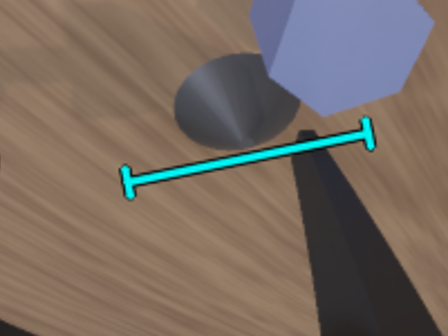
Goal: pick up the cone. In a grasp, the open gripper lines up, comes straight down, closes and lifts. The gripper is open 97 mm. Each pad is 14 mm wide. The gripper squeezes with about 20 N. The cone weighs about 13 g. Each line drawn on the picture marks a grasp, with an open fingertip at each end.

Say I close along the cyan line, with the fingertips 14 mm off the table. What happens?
The fingers miss it, and close on air.
